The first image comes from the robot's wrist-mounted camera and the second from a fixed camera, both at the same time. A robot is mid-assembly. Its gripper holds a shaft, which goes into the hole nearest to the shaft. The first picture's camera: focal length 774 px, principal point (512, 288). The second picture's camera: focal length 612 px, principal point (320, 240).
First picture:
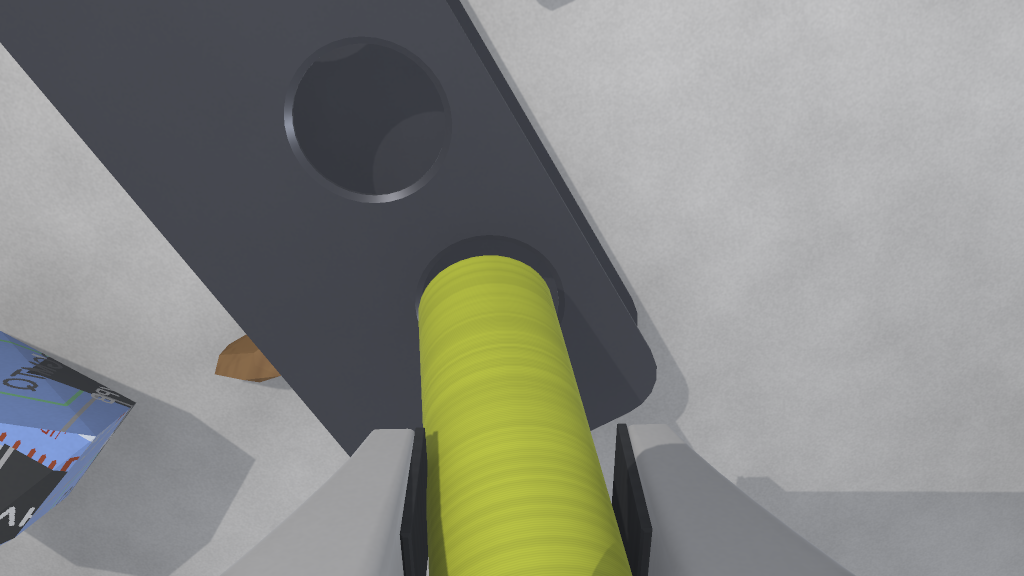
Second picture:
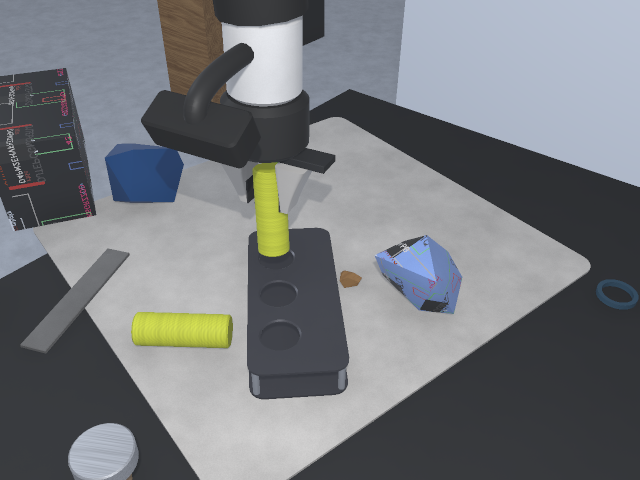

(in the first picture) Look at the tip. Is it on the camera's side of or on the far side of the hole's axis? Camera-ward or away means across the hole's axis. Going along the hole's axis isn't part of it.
camera's side
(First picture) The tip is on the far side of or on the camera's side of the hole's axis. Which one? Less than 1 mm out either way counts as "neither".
camera's side
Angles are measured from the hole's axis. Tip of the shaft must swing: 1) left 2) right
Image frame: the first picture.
2
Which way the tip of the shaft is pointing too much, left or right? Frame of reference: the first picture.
It points too much to the left.
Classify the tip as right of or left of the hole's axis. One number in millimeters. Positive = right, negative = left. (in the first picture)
-0.9
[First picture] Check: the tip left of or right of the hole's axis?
left
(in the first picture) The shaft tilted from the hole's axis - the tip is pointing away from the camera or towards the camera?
towards
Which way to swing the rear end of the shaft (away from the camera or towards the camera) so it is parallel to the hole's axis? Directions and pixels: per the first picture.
towards
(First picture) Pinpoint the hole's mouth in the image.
(490, 304)
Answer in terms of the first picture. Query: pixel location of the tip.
(485, 308)
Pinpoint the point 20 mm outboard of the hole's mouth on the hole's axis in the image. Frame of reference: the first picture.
(489, 353)
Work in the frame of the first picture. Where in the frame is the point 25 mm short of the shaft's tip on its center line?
(499, 396)
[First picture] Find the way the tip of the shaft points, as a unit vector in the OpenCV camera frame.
[-0.12, -0.56, 0.82]
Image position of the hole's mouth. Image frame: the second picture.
(276, 257)
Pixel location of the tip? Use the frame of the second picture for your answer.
(274, 250)
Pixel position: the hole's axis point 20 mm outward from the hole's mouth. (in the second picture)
(275, 238)
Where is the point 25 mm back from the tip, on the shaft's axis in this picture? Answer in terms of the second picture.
(272, 222)
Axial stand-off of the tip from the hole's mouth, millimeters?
12.0 mm
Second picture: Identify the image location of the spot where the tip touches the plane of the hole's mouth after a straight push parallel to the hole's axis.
(274, 261)
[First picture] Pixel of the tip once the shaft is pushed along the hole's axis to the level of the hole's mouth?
(486, 282)
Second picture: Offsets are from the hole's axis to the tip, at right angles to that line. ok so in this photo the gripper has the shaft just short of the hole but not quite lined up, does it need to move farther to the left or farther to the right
farther to the right
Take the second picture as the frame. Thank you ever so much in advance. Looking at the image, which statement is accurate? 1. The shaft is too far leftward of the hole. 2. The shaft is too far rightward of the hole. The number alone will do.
1
